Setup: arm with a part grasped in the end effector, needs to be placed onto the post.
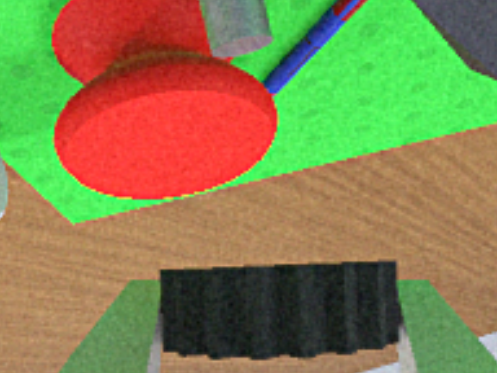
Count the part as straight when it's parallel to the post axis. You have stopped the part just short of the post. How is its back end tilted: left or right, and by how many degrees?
Left, 11°
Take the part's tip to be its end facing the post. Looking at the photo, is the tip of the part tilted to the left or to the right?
To the right.
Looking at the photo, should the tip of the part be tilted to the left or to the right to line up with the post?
To the left.
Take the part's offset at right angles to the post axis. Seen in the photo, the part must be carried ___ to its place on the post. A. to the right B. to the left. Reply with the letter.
A
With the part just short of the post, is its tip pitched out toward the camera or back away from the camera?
Back away from the camera
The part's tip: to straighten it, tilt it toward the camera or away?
Toward, by 4°.
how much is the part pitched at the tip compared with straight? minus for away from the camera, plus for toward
-4°
